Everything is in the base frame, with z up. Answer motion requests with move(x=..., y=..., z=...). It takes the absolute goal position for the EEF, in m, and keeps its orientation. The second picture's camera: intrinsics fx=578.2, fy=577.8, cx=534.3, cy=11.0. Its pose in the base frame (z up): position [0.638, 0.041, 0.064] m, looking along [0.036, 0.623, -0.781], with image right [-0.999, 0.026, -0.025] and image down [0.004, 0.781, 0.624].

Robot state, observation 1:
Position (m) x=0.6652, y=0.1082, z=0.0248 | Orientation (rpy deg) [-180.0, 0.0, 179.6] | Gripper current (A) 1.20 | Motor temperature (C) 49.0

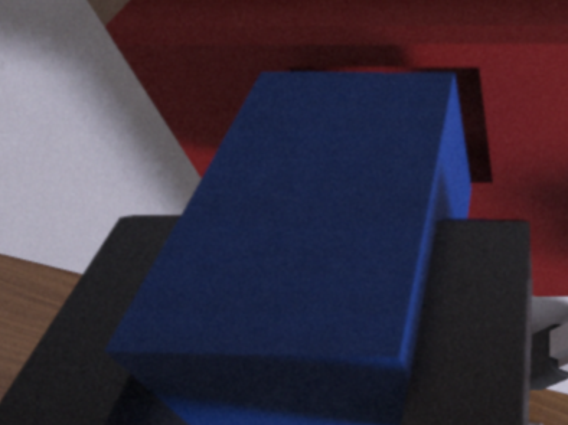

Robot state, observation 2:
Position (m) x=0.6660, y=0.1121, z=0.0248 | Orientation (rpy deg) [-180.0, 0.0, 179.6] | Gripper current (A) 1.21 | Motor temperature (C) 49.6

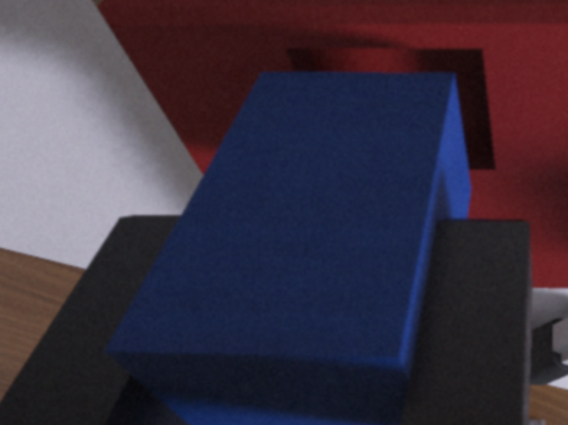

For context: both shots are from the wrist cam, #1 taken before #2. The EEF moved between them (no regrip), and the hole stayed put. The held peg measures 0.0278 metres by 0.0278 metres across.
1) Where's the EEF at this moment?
x=0.6660, y=0.1121, z=0.0248

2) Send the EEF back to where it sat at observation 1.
move(x=0.6652, y=0.1082, z=0.0248)

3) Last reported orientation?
[-180.0, 0.0, 179.6]
